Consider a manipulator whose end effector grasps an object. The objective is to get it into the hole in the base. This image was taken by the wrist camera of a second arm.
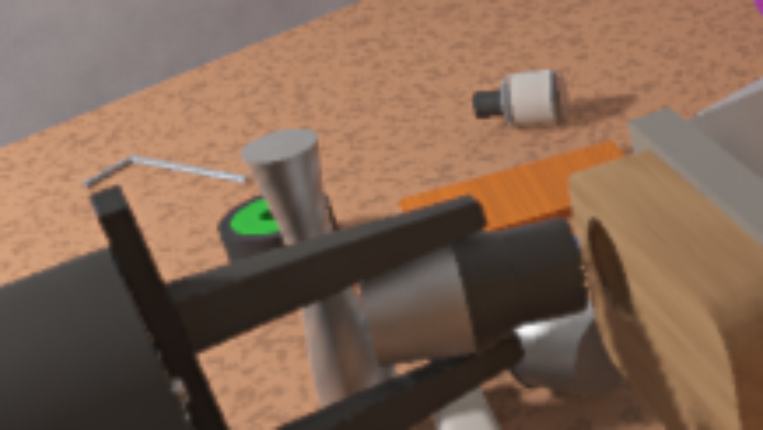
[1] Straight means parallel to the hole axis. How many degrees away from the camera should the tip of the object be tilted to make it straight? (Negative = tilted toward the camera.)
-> 5.1°

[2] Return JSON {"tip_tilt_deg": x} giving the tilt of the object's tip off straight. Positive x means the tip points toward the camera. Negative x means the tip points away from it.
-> {"tip_tilt_deg": 5.1}

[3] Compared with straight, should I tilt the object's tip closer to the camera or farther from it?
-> Farther from the camera.

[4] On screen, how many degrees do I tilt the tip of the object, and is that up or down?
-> 5.9°, up

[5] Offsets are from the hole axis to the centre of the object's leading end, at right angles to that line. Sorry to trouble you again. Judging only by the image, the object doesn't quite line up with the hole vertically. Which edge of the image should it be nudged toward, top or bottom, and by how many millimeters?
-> Bottom, 3.7 mm

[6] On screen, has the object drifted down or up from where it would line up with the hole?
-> Up
